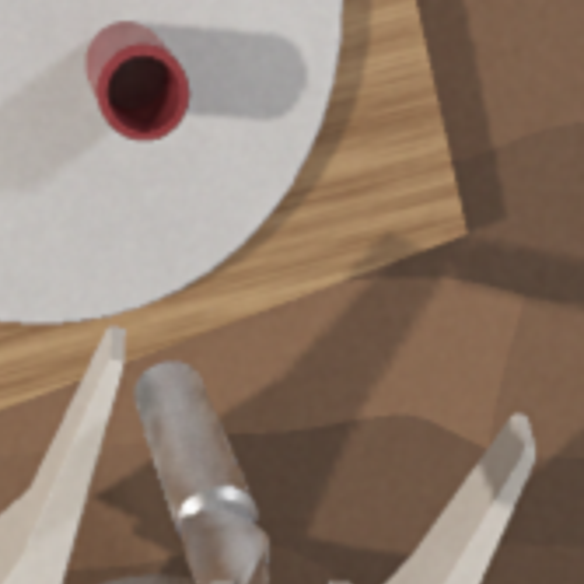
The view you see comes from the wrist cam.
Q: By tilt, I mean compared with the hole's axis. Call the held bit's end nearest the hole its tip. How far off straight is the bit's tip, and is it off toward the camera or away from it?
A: 8.5°, toward the camera
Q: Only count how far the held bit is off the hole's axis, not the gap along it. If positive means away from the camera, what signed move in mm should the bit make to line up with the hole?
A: -38 mm
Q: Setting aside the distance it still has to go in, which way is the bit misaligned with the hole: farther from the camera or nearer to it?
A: Farther
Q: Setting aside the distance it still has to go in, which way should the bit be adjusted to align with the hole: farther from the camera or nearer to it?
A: Nearer
